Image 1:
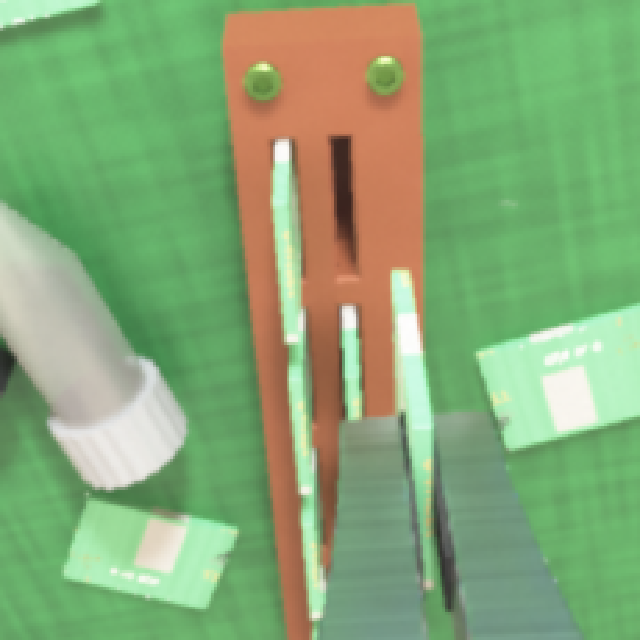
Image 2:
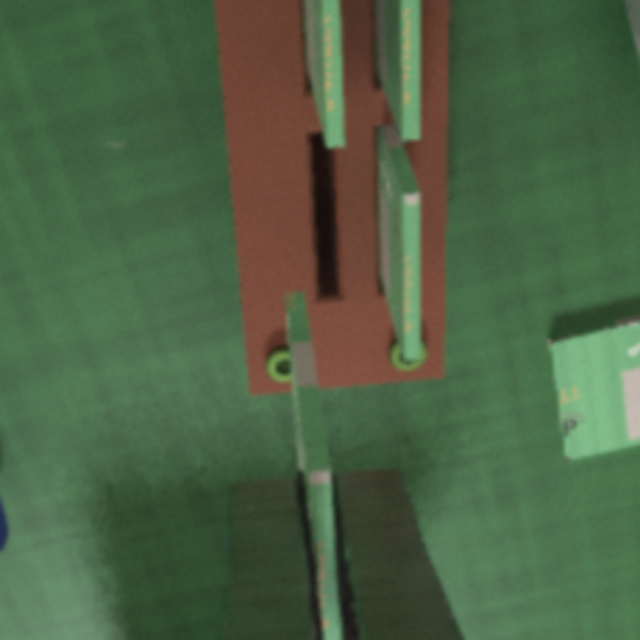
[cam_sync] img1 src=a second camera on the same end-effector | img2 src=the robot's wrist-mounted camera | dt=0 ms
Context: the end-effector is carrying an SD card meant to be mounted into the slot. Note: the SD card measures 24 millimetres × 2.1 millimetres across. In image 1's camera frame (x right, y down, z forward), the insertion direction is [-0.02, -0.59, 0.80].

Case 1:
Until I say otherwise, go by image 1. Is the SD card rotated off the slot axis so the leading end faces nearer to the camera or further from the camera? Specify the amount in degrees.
0°

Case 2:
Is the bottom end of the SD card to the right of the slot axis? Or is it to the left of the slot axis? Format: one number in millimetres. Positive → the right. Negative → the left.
6.8

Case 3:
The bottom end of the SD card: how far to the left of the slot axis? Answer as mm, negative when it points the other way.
-6.8

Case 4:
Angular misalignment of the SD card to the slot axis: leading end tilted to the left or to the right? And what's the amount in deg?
Left, 1°
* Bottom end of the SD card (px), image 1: [402, 349]
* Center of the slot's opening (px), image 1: [343, 211]
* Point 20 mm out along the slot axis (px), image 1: [347, 275]
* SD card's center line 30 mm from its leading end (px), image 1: [422, 500]
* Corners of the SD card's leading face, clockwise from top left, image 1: [391, 271], [408, 270], [412, 420], [397, 421]
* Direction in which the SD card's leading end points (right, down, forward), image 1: [-0.03, -0.59, 0.81]
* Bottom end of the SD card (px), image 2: [301, 383]
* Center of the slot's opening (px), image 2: [326, 218]
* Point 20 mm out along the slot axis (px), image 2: [341, 289]
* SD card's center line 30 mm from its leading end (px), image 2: [324, 557]
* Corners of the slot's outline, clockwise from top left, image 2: [310, 134], [334, 131], [340, 296], [318, 298]
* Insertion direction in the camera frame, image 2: [-0.04, -0.58, 0.81]
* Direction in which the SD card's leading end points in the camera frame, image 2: [-0.03, -0.59, 0.81]
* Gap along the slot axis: 40.0 mm
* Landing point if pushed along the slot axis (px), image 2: [276, 224]
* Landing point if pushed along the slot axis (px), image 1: [386, 207]
